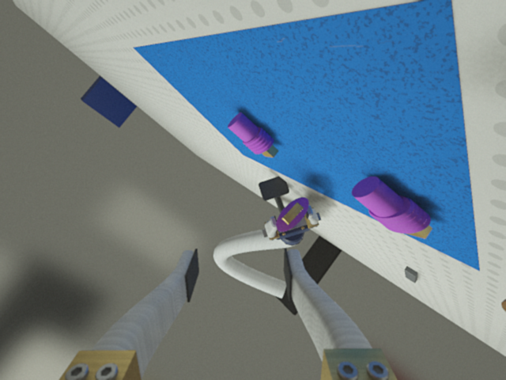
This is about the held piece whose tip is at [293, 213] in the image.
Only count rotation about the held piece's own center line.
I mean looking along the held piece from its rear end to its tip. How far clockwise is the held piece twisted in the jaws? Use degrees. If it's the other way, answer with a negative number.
29.6

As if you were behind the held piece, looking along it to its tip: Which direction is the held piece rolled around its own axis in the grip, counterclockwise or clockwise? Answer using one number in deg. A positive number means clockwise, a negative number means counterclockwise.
29.6

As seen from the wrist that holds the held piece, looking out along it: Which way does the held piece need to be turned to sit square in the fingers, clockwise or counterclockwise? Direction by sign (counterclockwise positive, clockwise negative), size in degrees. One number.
29.6

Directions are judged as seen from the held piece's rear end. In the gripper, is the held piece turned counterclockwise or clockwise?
clockwise
